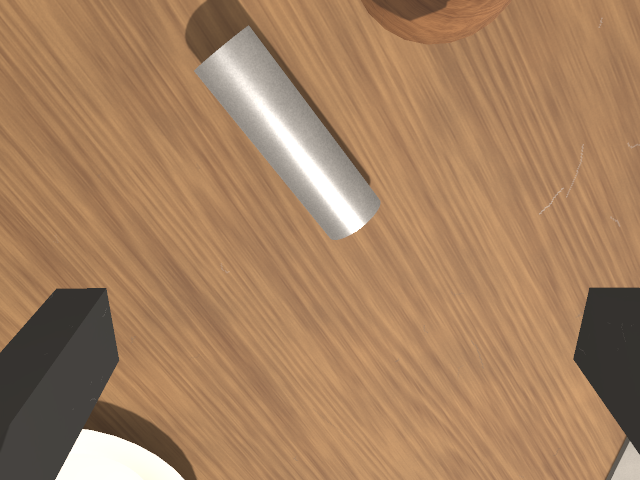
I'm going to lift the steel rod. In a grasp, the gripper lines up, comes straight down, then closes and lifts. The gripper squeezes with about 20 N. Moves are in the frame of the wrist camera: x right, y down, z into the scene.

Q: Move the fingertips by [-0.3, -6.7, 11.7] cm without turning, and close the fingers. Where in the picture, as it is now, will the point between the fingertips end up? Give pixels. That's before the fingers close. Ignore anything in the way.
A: [327, 128]

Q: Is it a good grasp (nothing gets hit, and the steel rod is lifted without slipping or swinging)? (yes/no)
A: yes

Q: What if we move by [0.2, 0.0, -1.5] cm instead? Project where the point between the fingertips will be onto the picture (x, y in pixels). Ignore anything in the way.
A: [361, 335]

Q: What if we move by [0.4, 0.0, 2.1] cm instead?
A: [358, 312]
